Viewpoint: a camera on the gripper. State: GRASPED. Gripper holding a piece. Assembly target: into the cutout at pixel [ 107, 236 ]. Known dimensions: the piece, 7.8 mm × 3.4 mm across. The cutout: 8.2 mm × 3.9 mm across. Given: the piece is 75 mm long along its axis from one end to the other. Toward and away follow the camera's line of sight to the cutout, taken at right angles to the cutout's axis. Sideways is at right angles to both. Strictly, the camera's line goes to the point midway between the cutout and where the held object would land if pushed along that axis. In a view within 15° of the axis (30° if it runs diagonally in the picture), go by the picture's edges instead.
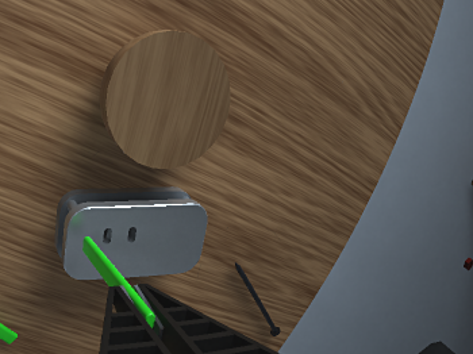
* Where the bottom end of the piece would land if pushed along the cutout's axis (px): x=81, y=235
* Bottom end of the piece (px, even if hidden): x=86, y=244
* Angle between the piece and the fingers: 6.4 degrees
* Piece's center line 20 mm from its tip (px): x=99, y=261

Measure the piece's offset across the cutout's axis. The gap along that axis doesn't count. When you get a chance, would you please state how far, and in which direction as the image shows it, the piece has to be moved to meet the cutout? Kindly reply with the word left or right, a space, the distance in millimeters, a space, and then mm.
right 10.0 mm

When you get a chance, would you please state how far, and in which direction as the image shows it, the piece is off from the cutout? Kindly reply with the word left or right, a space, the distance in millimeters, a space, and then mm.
left 10.0 mm

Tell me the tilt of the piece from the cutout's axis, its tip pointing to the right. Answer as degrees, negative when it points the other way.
-4.3

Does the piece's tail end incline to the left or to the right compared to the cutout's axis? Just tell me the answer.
Right
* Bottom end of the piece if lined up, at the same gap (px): x=112, y=244
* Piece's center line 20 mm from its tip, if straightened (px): x=98, y=265

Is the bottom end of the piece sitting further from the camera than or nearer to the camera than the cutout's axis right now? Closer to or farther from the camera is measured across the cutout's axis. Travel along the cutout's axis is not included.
Nearer

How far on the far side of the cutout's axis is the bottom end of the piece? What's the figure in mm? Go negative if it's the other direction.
-7.4

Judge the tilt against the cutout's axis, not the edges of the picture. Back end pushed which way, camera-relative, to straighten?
Away from the camera.

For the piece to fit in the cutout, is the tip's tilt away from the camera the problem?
Yes
